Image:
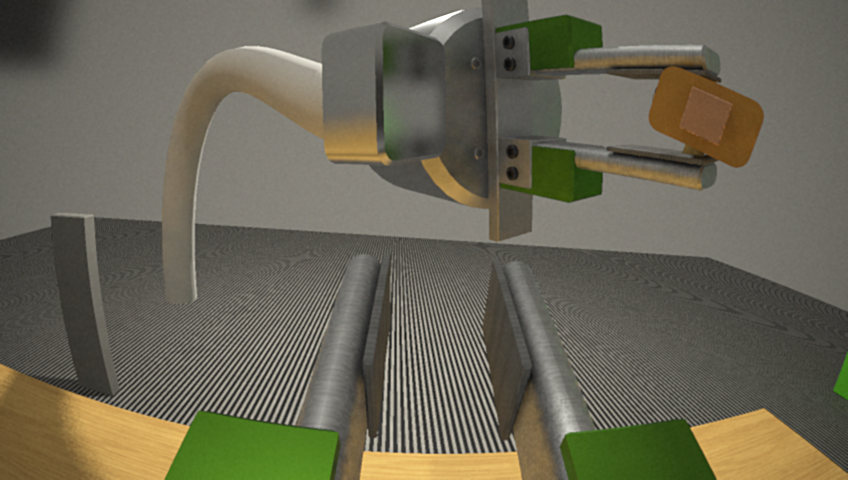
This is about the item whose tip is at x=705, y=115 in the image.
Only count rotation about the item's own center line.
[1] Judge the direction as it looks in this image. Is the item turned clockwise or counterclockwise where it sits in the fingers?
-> Clockwise
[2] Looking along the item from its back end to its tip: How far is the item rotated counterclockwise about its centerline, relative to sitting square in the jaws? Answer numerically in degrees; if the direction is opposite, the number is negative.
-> 18
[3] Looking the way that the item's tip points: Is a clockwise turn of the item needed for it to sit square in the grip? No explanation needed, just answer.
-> Yes
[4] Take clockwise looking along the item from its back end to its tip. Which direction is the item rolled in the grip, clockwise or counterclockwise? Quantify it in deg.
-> Counterclockwise, 18 deg
